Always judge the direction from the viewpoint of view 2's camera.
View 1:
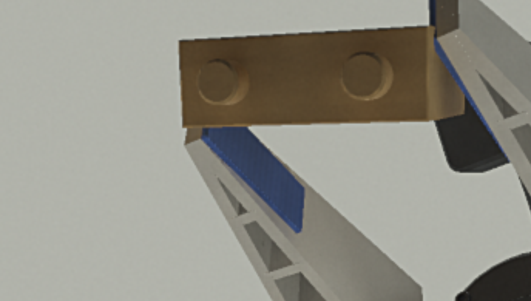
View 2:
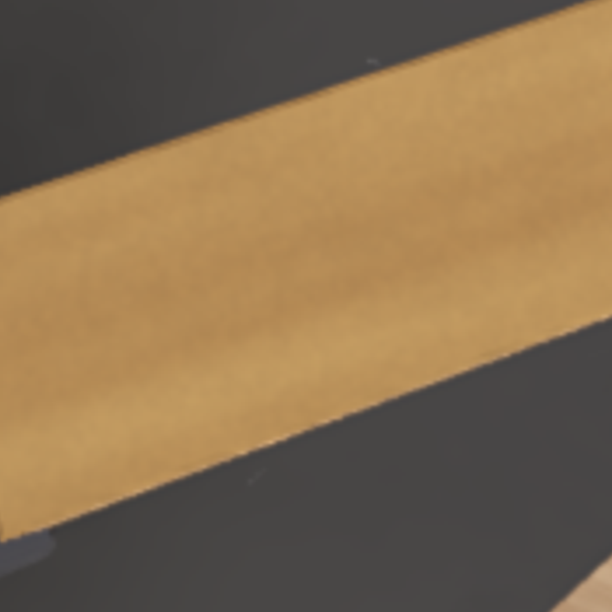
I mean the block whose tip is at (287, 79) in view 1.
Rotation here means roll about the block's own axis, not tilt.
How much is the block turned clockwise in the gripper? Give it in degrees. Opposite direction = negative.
-19
